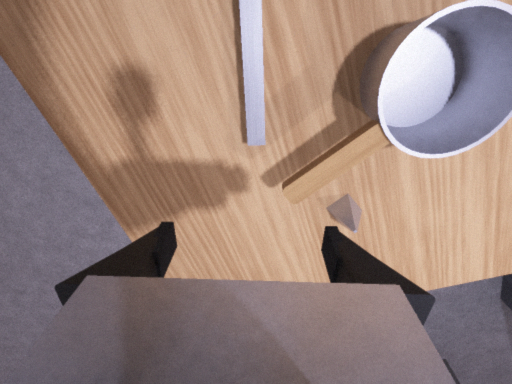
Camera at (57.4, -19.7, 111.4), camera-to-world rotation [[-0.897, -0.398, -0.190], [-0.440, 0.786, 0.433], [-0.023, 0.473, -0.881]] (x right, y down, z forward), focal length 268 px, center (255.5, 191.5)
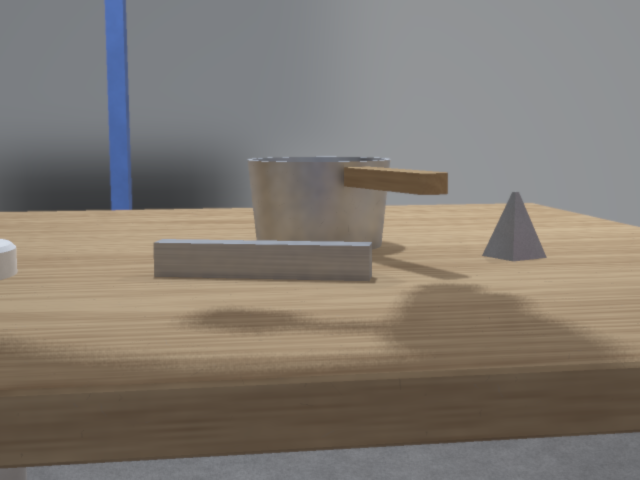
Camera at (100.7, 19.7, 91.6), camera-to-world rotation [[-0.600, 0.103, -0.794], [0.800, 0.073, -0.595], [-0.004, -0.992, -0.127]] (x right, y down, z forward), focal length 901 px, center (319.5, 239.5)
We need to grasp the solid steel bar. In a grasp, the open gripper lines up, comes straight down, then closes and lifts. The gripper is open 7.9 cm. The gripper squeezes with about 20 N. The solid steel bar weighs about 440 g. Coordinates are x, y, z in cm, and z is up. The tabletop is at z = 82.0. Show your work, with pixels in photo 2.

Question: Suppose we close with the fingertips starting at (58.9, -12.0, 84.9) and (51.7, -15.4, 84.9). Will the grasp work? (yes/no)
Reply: Open fingertips: (314, 239) and (339, 225)
Their height above the table: 2.9 cm
Way in: clear.
Between the pads: nothing. They close 0.7 cm short of it.
Answer: no
